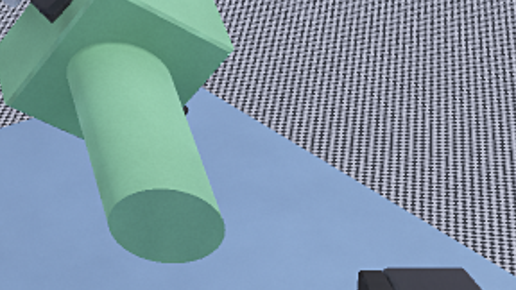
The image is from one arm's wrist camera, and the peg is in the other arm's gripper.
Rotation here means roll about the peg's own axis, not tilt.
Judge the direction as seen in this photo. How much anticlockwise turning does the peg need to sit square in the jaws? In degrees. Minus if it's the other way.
-16
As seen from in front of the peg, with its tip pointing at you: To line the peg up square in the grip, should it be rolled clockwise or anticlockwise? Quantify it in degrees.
clockwise, 16°
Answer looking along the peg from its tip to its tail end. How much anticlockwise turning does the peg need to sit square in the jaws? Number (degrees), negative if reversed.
-16
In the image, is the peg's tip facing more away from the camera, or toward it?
toward
